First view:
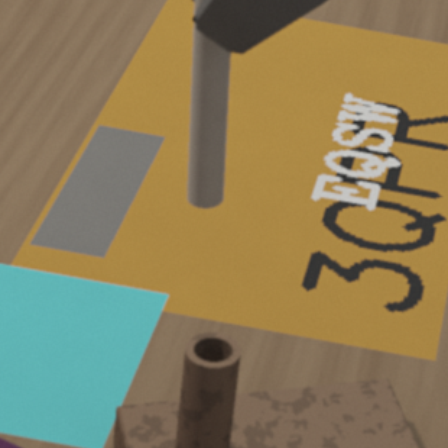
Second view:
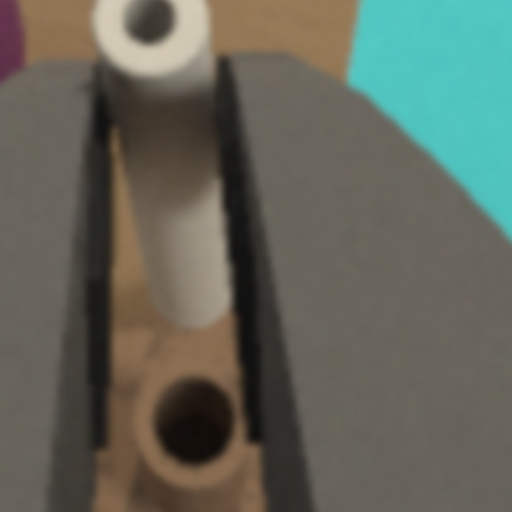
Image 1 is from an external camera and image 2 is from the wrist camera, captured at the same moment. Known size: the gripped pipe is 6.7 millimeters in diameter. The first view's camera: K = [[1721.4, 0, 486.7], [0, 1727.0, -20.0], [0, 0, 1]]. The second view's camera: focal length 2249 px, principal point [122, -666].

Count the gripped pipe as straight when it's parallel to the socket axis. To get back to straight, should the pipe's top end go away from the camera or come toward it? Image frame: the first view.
Away

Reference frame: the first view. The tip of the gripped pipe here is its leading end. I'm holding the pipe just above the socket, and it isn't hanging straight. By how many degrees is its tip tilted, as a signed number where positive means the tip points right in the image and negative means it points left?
2.7°

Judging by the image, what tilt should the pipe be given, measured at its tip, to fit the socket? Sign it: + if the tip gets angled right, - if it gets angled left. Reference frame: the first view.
-2.7°

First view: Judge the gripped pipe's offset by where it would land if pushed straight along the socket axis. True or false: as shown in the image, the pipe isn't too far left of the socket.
False

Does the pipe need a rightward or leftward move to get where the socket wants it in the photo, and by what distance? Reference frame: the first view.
Rightward, 4.5 mm
